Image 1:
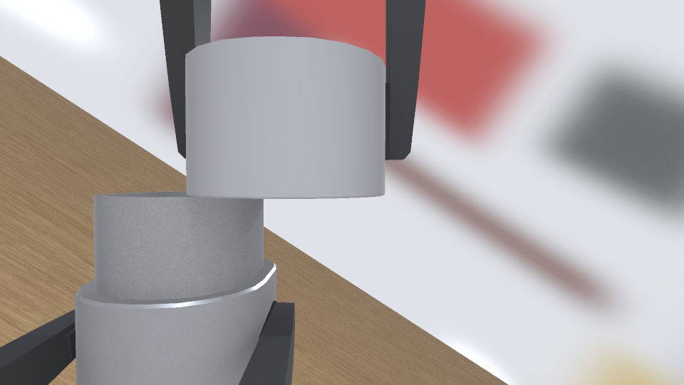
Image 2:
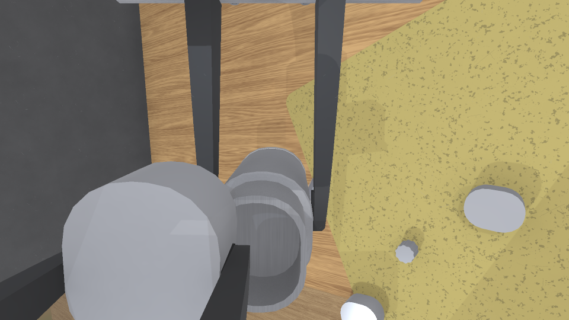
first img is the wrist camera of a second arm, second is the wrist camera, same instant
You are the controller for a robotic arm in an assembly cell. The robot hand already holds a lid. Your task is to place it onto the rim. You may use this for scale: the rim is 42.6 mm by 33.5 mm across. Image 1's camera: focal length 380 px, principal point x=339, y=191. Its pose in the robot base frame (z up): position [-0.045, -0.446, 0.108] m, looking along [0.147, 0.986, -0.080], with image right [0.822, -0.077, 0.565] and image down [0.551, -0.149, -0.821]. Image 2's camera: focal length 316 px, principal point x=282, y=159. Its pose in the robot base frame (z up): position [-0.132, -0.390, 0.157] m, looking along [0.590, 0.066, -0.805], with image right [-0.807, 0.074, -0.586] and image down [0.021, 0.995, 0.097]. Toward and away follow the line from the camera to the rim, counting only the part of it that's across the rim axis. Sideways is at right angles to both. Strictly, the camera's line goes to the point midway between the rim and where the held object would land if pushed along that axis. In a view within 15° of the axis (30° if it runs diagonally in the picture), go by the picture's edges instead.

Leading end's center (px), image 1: x=293, y=193
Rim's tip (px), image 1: x=189, y=193
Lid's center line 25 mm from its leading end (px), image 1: x=293, y=81
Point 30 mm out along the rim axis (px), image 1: x=188, y=70
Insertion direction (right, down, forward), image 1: [0.00, 1.00, 0.03]
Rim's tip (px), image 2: x=257, y=256
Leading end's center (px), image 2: x=177, y=233
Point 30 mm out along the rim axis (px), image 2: x=244, y=316
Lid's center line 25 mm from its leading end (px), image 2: x=142, y=274
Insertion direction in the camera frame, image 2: [0.03, -0.19, 0.98]
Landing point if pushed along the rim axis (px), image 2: x=177, y=233
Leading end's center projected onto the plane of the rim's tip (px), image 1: x=293, y=195
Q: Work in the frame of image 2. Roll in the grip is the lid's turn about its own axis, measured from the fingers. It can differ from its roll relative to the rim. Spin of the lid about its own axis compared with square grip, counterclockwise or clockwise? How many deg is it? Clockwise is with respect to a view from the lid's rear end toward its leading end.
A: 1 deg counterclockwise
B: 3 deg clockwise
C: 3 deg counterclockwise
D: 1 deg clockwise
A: B
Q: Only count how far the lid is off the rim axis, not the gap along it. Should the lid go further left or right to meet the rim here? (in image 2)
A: right
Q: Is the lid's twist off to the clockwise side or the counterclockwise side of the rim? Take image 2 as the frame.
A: clockwise
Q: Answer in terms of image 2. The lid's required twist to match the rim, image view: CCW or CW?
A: CCW
